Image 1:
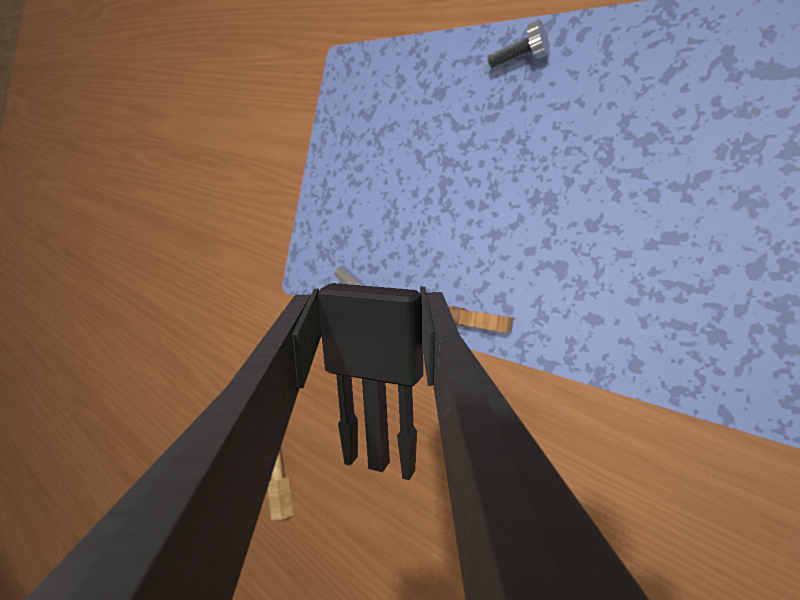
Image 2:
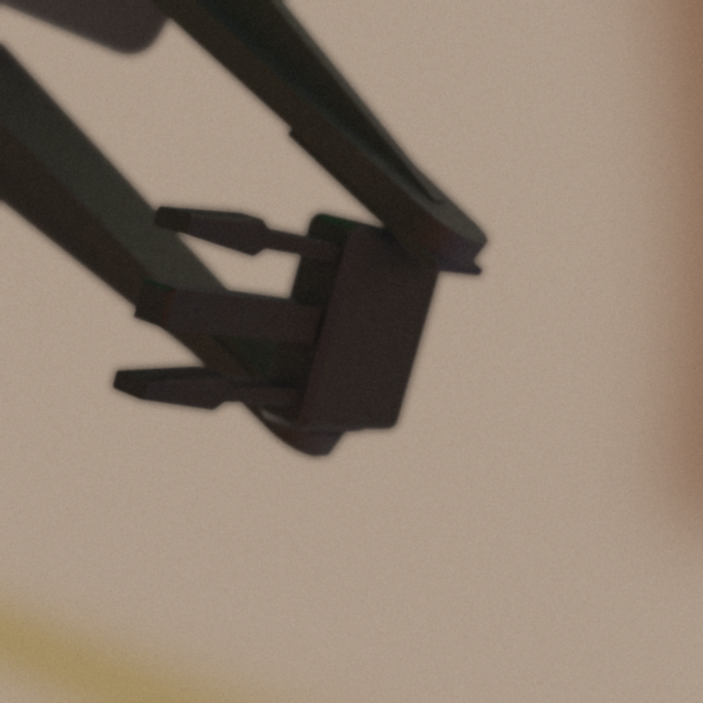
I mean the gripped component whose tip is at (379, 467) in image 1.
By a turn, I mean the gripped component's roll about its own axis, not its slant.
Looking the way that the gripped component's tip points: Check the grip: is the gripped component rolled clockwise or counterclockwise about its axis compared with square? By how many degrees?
24° clockwise
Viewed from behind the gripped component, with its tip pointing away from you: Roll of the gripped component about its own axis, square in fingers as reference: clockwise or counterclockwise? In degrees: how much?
24° clockwise
